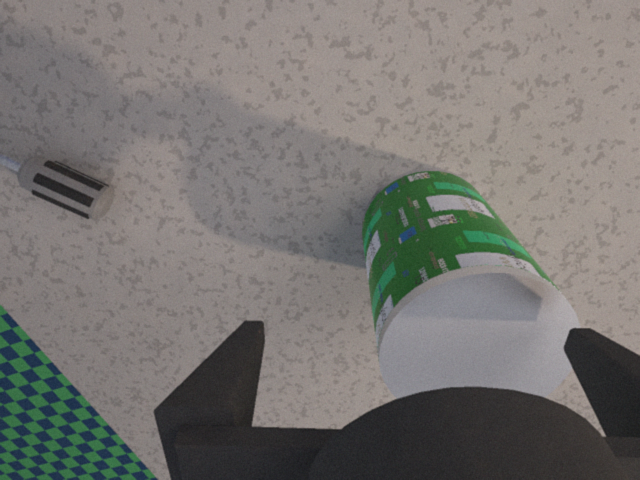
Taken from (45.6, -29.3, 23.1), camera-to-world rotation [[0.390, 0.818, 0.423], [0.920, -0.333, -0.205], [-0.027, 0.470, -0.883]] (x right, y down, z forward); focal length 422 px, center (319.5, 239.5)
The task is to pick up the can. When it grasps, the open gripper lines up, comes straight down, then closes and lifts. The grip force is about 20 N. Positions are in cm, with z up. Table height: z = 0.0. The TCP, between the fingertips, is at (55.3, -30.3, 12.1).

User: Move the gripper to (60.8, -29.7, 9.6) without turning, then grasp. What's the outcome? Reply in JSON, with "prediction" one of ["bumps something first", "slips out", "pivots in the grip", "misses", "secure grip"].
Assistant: {"prediction": "slips out"}

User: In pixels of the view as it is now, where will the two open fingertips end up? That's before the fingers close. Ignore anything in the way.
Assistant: (341, 380) and (571, 386)

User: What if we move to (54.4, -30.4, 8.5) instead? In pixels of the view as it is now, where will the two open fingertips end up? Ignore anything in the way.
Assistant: (265, 255) and (516, 260)

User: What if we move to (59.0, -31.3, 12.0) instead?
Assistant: (285, 405) and (550, 412)

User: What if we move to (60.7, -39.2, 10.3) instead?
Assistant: (153, 442) and (366, 448)
